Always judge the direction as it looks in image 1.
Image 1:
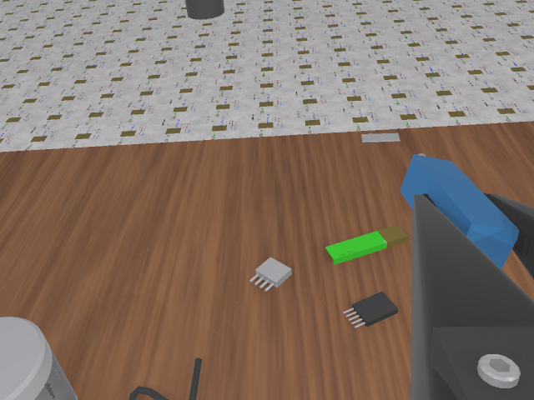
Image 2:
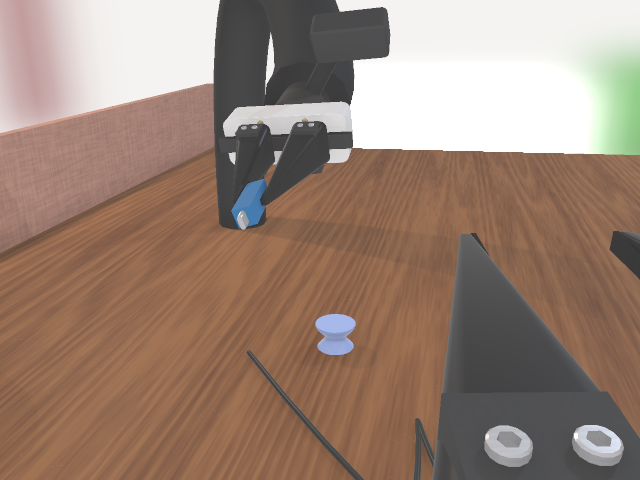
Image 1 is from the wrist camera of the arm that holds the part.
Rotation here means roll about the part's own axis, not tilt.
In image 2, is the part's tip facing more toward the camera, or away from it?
toward
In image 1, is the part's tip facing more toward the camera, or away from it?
away
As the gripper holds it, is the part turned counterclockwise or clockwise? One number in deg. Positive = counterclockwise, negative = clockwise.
-13
